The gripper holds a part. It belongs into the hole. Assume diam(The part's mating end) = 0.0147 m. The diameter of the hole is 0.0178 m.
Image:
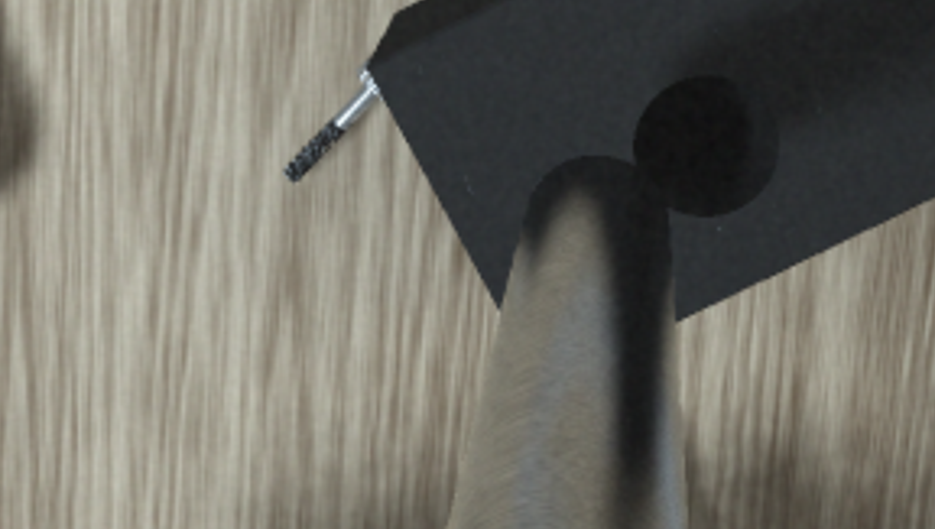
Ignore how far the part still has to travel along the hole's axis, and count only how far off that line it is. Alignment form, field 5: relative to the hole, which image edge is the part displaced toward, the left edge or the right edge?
Left edge

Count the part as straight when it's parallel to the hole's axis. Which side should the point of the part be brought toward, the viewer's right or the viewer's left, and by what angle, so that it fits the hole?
The viewer's left, 4.2°
